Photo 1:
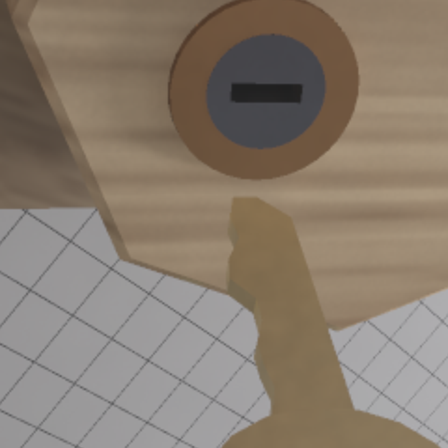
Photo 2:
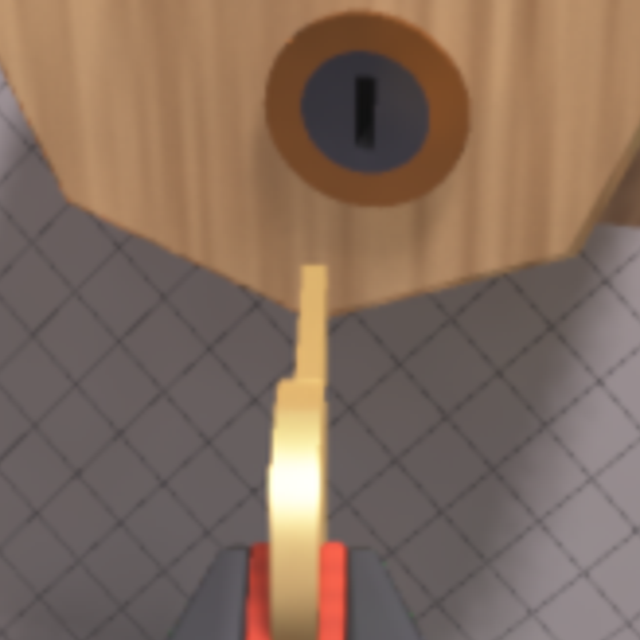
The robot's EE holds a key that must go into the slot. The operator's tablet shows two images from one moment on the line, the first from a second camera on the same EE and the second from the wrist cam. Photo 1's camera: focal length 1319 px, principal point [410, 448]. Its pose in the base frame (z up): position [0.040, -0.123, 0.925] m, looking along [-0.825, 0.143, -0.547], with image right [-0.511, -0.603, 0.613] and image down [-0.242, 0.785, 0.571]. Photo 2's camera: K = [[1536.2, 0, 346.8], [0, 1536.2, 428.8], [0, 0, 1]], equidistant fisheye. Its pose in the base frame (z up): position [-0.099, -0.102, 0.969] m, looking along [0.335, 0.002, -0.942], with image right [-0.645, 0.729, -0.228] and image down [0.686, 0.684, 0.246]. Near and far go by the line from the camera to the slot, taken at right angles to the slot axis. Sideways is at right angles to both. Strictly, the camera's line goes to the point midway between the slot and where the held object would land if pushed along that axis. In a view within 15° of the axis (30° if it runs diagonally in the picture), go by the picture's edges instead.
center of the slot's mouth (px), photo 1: [266, 93]
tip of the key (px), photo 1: [243, 205]
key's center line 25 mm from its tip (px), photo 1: [300, 393]
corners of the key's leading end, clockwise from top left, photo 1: [232, 197], [256, 197], [253, 212], [229, 213]
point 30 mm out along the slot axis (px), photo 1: [341, 224]
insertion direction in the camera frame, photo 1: [-0.33, -0.63, 0.70]
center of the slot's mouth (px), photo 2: [365, 113]
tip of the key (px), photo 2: [316, 289]
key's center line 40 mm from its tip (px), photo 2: [302, 547]
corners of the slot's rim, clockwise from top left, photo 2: [354, 75], [375, 77], [375, 150], [354, 148]
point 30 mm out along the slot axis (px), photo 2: [289, 234]
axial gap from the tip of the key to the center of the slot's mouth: 24.4 mm
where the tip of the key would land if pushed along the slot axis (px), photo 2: [372, 186]
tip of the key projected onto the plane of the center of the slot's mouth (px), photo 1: [192, 98]

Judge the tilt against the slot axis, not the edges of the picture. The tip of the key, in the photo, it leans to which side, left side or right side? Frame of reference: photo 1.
right

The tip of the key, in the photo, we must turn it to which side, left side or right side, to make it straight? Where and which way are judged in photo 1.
left

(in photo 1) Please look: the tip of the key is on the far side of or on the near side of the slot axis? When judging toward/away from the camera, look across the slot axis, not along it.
near side

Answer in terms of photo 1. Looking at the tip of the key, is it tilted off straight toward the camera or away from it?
Toward

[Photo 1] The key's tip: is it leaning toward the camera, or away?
toward

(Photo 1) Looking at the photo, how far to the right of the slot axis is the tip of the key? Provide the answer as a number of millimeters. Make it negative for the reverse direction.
-7.9

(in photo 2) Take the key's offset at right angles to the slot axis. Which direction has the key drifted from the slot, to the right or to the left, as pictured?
It has drifted to the right.

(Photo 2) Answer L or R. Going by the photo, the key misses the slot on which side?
R
